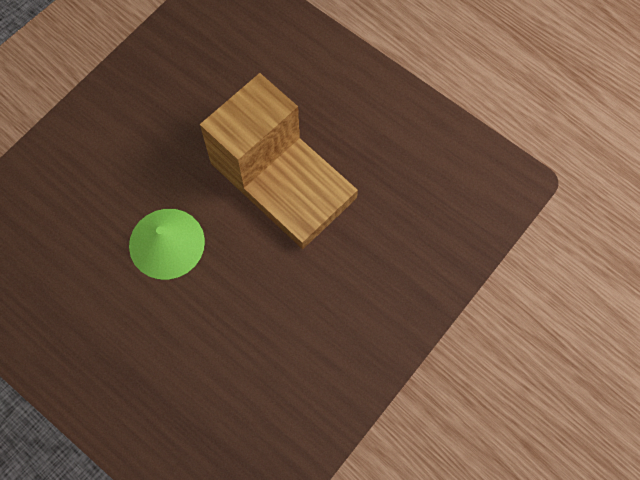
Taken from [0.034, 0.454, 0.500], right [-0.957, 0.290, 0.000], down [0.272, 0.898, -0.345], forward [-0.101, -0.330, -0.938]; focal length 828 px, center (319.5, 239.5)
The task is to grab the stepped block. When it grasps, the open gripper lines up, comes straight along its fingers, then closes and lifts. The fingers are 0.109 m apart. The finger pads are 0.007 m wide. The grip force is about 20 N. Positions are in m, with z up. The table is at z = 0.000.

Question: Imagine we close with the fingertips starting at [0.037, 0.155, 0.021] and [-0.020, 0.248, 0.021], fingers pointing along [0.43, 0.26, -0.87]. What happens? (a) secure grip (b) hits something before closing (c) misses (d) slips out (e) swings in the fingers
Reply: a
